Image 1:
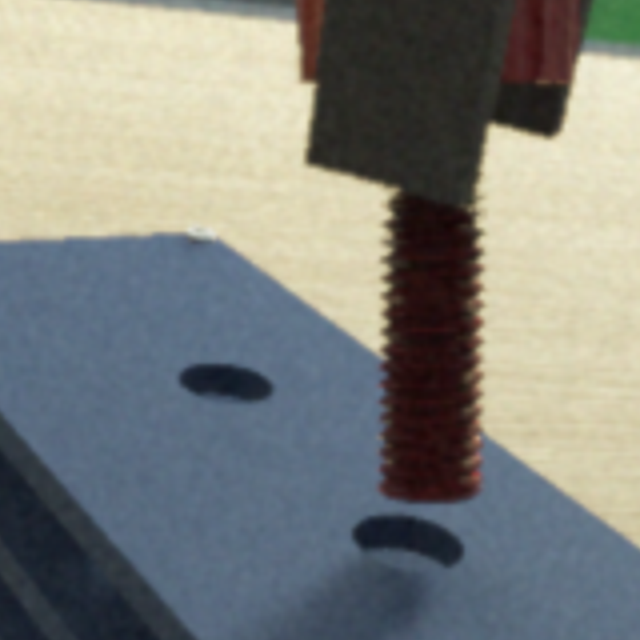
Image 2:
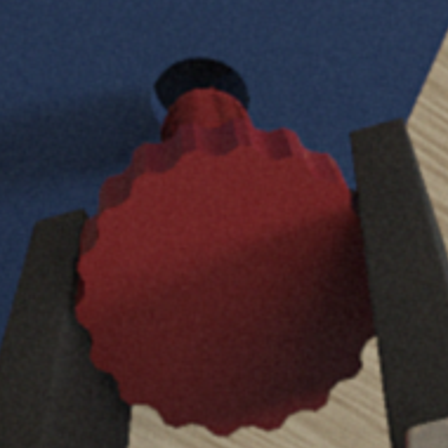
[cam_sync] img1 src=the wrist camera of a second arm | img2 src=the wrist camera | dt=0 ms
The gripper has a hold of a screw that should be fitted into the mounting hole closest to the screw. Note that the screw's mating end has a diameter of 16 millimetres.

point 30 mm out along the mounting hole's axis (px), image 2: [195, 196]

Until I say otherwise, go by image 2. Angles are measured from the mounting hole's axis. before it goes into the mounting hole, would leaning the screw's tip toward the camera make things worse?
no

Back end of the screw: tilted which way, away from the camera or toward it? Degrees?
Toward the camera, 16°

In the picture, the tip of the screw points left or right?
left
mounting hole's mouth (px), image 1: [408, 541]
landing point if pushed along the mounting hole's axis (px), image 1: [419, 542]
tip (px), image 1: [429, 492]
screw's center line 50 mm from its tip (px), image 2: [223, 235]
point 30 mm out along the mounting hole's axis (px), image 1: [445, 359]
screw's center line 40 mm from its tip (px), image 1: [433, 219]
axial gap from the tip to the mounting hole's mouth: 8.7 mm
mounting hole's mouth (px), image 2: [200, 100]
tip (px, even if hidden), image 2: [206, 132]

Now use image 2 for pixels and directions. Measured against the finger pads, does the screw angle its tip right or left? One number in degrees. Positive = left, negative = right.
9
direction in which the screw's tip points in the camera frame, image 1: [0.01, 0.96, 0.28]
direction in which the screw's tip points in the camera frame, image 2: [-0.07, -0.27, 0.96]
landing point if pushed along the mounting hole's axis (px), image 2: [207, 106]
